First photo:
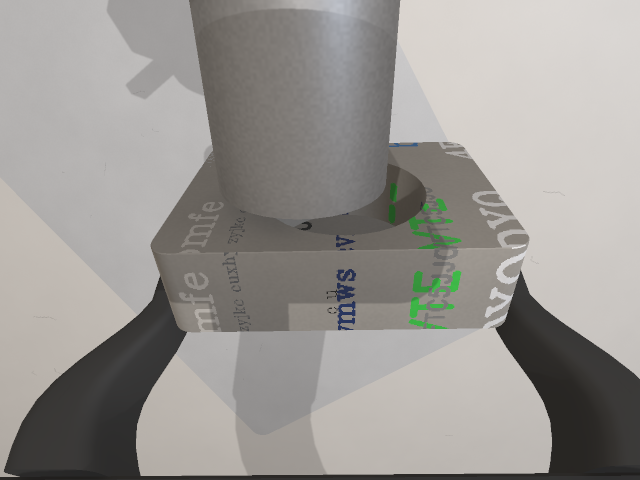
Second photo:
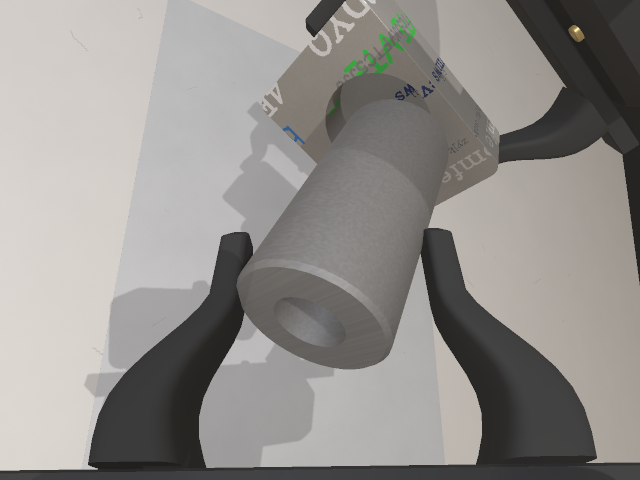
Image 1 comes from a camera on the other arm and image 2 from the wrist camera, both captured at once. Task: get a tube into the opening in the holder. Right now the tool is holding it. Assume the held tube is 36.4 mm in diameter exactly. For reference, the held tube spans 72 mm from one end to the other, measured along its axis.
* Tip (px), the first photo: [303, 179]
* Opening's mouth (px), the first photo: [344, 190]
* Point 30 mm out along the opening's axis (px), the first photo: [342, 45]
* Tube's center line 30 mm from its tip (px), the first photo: [297, 27]
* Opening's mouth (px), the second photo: [376, 128]
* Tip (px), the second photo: [393, 151]
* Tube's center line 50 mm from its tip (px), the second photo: [343, 252]
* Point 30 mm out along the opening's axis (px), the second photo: [352, 177]
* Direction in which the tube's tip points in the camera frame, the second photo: [0.36, -0.65, 0.67]
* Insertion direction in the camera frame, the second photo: [0.31, -0.65, 0.69]
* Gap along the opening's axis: 3 mm
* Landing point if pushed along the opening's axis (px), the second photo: [394, 146]
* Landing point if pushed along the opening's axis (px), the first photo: [304, 191]
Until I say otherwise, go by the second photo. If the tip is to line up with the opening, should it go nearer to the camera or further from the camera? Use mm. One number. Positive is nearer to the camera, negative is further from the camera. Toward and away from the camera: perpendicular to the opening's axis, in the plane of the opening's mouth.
4
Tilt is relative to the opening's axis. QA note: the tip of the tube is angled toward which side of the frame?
Right
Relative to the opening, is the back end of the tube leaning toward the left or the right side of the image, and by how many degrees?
Toward the left side, 2 degrees
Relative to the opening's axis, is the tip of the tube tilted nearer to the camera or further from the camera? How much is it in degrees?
Nearer, 1 degree
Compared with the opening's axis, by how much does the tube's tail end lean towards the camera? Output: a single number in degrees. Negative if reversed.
-1
